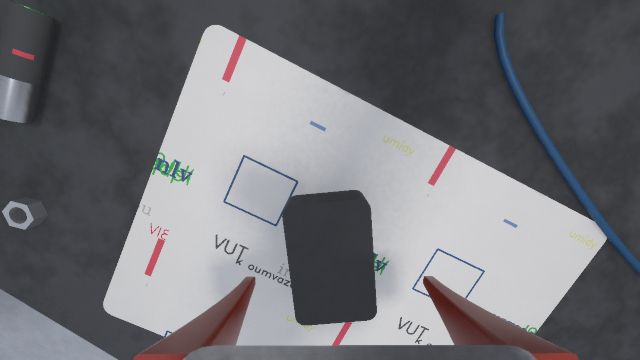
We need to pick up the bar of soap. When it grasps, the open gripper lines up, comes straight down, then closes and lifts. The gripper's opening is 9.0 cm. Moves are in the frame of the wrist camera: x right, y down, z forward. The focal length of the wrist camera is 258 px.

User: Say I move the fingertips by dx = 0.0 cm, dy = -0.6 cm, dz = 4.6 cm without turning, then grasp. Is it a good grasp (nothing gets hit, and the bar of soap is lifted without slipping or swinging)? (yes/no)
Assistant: yes
